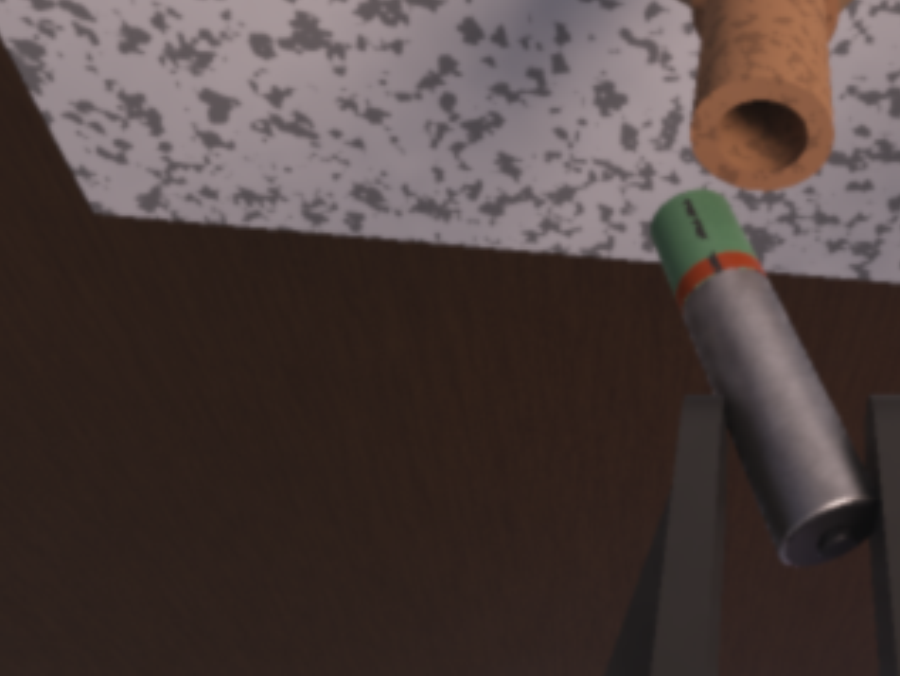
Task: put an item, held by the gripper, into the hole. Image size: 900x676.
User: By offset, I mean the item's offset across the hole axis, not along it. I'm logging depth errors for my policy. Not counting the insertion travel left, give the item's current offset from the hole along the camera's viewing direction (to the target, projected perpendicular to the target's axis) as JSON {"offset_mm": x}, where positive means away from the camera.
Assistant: {"offset_mm": 11}
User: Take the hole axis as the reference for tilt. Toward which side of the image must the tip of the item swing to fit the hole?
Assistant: Right
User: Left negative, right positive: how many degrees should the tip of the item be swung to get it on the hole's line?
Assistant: 21°
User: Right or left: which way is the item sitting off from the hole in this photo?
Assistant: left
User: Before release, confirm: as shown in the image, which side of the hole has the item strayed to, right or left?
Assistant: Left
